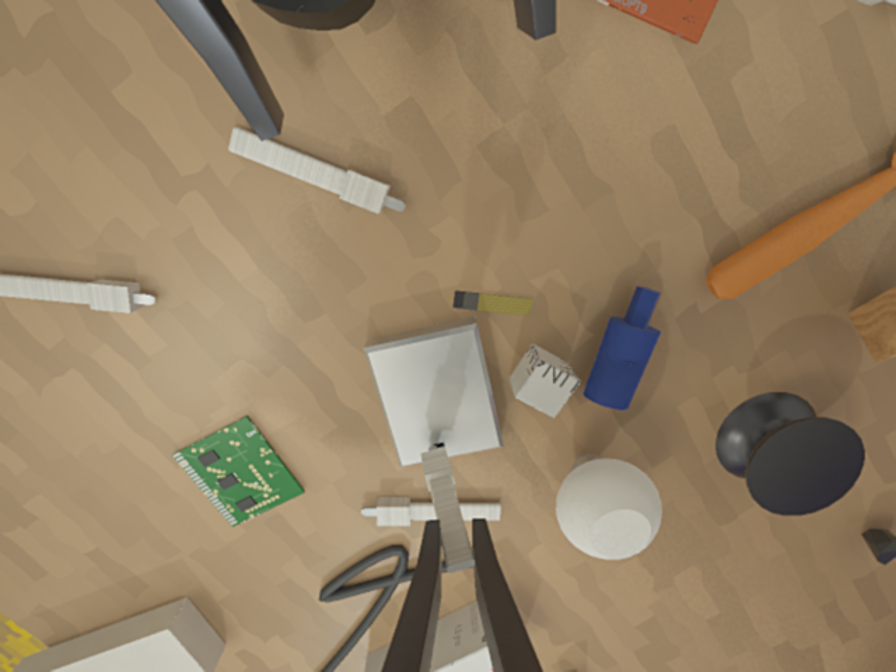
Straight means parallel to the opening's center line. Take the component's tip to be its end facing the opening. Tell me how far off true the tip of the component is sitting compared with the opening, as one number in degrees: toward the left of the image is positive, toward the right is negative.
9°
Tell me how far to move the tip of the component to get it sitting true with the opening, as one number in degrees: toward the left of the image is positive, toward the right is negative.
-9°
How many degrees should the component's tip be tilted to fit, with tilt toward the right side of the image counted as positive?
9°
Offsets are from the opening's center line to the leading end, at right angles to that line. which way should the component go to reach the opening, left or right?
right
